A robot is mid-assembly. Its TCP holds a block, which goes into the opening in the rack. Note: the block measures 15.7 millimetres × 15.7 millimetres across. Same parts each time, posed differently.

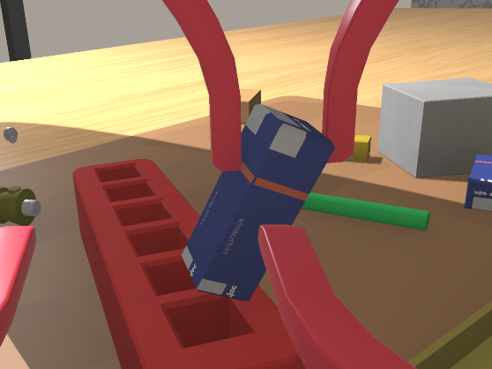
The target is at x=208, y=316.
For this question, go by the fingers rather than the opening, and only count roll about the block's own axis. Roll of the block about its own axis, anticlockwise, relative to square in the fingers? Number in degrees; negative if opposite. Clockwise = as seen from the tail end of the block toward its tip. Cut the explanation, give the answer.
9.6
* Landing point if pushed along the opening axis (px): x=214, y=310

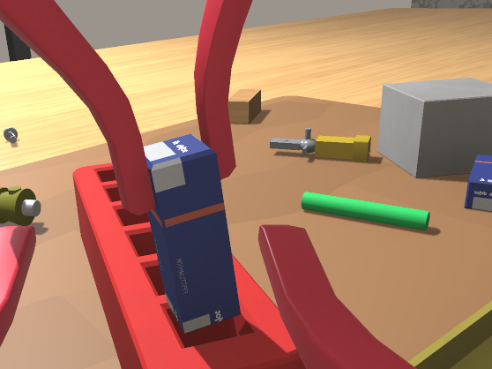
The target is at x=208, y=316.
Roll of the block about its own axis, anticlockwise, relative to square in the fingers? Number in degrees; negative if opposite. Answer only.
-15.0
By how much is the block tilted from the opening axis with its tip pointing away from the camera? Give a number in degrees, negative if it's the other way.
3.1
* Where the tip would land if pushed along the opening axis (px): x=203, y=313

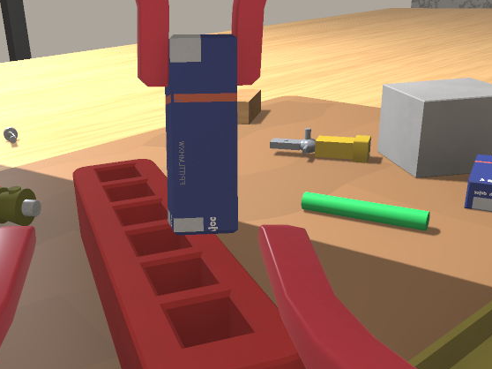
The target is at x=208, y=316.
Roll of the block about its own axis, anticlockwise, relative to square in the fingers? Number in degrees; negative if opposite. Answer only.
-10.0
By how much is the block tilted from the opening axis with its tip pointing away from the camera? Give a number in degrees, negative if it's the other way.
-14.1
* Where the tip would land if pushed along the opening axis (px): x=205, y=312

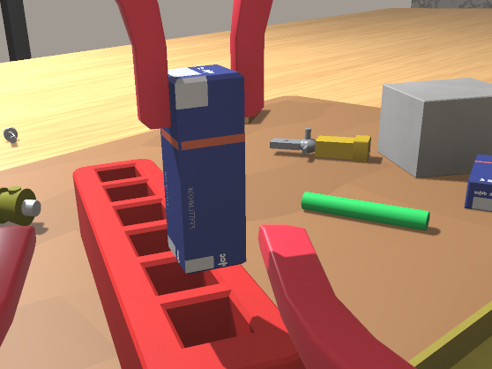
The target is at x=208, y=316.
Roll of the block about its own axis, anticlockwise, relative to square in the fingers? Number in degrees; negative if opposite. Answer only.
0.0
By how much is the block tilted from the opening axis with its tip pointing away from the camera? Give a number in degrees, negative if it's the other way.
0.0
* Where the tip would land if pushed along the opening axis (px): x=208, y=316

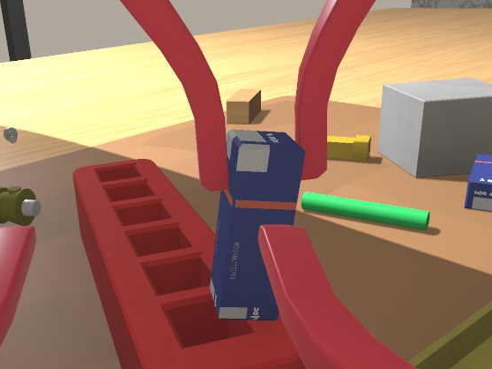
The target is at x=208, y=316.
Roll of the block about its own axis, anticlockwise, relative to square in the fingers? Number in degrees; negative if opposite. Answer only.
0.1
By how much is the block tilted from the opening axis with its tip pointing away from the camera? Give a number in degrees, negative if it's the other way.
-1.9
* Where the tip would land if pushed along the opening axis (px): x=242, y=309

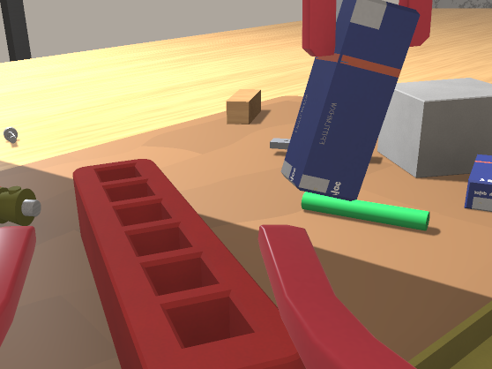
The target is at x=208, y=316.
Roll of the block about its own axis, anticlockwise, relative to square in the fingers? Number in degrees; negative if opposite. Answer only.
-10.4
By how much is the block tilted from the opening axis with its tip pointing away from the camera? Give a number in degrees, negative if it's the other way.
-8.7
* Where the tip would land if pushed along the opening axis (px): x=311, y=292

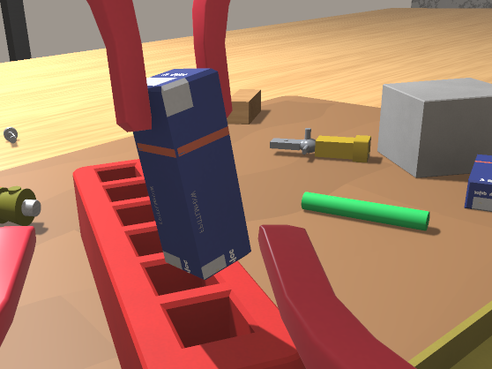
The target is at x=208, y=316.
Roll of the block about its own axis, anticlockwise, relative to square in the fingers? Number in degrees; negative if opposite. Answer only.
-4.4
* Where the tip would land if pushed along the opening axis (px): x=210, y=320

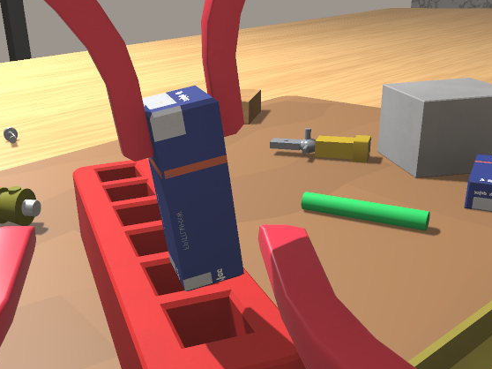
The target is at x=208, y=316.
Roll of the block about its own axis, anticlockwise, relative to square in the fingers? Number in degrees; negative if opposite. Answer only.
-1.9
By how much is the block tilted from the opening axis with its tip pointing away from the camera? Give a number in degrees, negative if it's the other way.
3.8
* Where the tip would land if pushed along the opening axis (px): x=208, y=311
